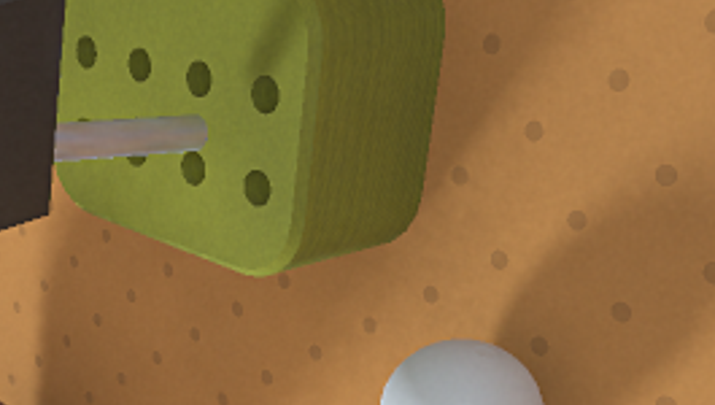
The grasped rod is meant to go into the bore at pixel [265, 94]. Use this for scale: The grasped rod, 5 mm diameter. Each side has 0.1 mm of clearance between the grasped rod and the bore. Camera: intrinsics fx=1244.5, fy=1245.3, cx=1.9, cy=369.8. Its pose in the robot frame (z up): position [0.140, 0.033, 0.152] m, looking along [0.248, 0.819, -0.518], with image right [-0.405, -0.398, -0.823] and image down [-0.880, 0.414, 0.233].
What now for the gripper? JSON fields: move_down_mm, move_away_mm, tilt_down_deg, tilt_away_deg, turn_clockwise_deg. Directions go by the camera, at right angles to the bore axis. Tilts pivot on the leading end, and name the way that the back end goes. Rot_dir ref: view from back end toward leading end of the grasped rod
{"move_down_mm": -3.5, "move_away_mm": -8.5, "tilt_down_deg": 5, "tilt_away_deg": -4, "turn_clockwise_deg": 0}
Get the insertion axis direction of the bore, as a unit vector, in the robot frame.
[0.00, 0.00, -1.00]
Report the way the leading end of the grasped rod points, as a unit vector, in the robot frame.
[-0.11, -0.03, -0.99]
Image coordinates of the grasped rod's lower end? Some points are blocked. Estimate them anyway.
(200, 132)
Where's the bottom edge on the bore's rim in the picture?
(267, 114)
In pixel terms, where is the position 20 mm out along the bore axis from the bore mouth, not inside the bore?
(153, 113)
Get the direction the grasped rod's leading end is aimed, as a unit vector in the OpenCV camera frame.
[0.87, -0.14, 0.46]
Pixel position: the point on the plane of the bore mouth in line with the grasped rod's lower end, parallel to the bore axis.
(225, 127)
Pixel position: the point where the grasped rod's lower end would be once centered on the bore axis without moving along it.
(239, 98)
